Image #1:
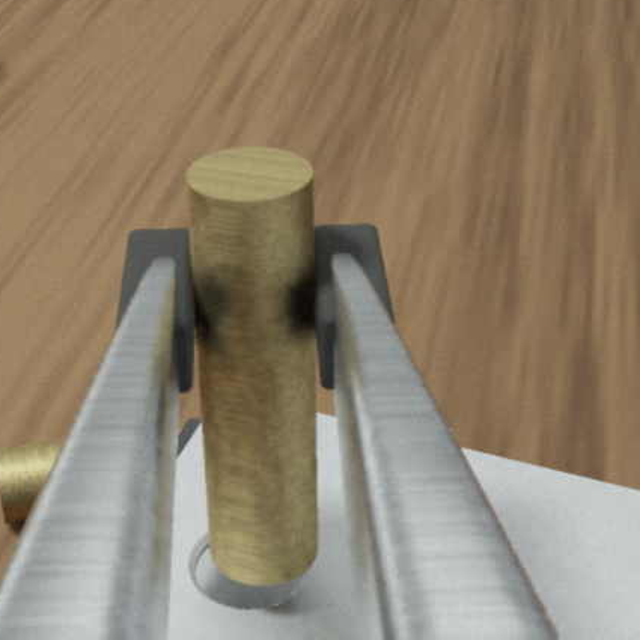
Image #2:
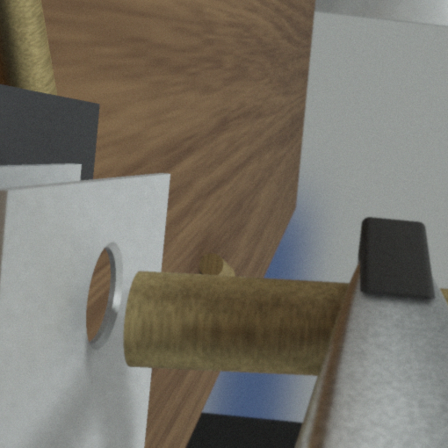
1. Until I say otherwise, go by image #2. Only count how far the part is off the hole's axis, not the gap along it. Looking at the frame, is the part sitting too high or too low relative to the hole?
Too low
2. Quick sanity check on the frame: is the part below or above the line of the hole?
Below
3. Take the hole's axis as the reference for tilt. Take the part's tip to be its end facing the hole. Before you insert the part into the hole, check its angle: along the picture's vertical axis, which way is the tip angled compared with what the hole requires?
Down
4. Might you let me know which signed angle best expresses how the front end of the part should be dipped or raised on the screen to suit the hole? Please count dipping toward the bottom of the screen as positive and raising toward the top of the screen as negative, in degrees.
-3°
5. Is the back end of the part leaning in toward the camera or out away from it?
away
